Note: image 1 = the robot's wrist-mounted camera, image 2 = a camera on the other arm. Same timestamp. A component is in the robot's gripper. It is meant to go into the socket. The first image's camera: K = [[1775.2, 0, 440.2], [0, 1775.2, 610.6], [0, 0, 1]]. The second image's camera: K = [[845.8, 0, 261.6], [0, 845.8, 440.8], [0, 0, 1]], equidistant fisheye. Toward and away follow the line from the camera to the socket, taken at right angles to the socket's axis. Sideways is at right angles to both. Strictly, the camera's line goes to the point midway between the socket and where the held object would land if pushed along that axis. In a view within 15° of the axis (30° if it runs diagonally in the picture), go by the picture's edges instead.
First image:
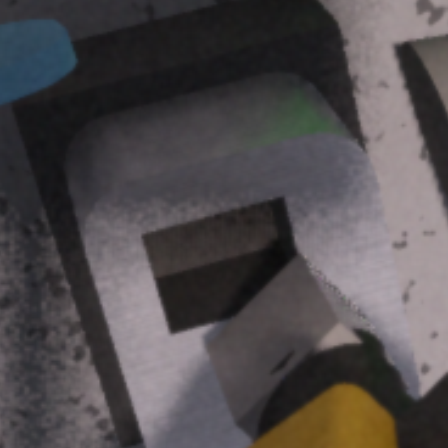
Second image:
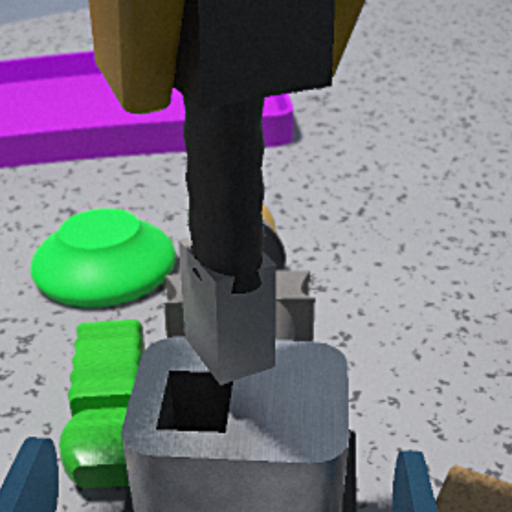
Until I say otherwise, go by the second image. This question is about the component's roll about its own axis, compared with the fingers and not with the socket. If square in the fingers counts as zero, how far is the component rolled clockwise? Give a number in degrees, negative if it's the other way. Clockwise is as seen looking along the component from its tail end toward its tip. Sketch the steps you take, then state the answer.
Across its tip, its midline runs from (203, 362) to (254, 346)
Square in the fingers, that would run from (203, 362) to (254, 346)
So it's rolled about 0°
Answer: 0
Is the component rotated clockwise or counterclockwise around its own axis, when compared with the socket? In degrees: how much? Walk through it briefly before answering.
Across its tip, its midline runs from (203, 362) to (254, 346)
Matched to the socket, that would run from (200, 353) to (257, 355)
So it's rolled about 31° counterclockwise
Answer: Counterclockwise, 31°
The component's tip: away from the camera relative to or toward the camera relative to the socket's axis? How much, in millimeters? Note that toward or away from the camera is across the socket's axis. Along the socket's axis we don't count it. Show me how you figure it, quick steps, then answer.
The second image: tip at (229, 354), socket at (196, 400)
The first image: tip at (284, 328), socket at (226, 266)
Let g be the gap along the axis, d the offset away from the second image's camera, and s the offset to the right in the second image
s ≈ 6.5 mm
In the second image it looks 8.0 mm out along the axis: 0.76 g + 0.65 d - 0.02 s = 8.0
In the first image it looks 3.2 mm across the axis (right is positive): 1.0 d - 0.02 s = 3.2
Solving: g = 7.8 mm, d = 3.3 mm
Answer: Away, 3.3 mm
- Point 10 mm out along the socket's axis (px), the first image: (240, 297)
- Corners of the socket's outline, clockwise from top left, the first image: (140, 234), (284, 195), (308, 296), (170, 335)
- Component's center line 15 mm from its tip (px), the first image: (310, 380)
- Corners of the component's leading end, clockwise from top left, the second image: (187, 341), (237, 325), (272, 368), (220, 385)
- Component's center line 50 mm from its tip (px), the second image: (222, 93)
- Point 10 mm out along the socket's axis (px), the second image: (193, 357)
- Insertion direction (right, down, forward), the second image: [0.00, 0.72, 0.69]
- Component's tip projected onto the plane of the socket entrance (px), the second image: (230, 387)
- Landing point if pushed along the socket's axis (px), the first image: (272, 303)
